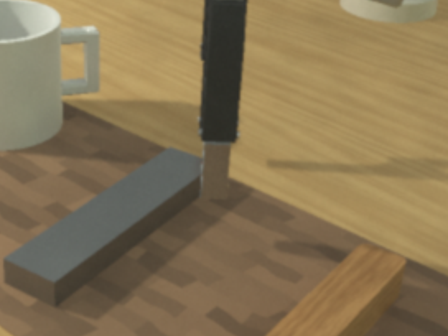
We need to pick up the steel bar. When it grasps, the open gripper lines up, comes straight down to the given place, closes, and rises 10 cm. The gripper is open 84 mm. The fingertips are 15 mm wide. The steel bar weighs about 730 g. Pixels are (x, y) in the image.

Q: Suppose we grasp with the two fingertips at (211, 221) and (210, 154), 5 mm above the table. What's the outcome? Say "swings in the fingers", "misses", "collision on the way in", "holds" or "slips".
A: slips
